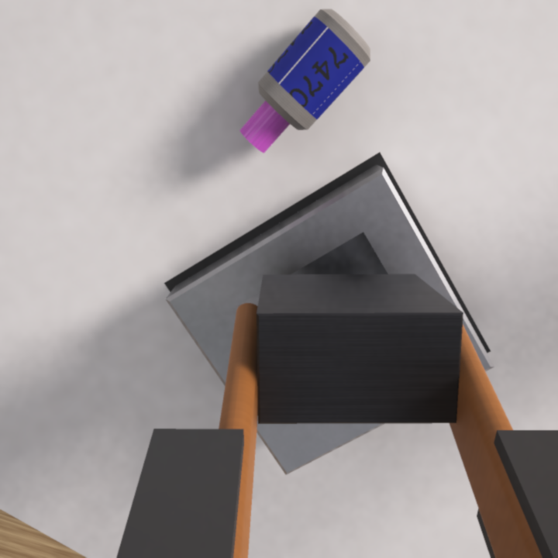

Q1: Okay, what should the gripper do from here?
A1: Swing the grasped workpiece's back end 2° left and 3° to the far side, pivoting on its leading end. Twist it 31° counterclockwise, as seen from its back end. Shift the grasped workpiece 4.6 mm left and 1.6 mm to the far side. Then guide it straight in.

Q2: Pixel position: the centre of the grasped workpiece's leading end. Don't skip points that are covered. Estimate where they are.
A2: [338, 316]

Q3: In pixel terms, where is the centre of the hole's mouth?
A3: [321, 306]

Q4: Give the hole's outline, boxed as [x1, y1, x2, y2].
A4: [235, 231, 407, 376]

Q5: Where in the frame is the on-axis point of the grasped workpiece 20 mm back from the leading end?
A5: [345, 335]

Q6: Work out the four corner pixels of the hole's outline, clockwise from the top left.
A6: [235, 306], [363, 231], [407, 307], [281, 376]

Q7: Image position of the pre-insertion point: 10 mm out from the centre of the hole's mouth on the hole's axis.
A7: [322, 316]

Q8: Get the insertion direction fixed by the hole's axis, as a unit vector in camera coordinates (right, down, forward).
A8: [0.03, -0.26, 0.97]

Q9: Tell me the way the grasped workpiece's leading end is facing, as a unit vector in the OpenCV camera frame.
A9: [0.00, -0.20, 0.98]

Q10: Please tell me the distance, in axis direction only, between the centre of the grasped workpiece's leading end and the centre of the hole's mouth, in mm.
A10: 16.8

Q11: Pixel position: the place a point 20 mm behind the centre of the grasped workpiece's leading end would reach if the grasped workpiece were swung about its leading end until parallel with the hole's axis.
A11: [343, 340]

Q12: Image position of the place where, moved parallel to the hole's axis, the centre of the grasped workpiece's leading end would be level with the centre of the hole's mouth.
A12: [334, 299]
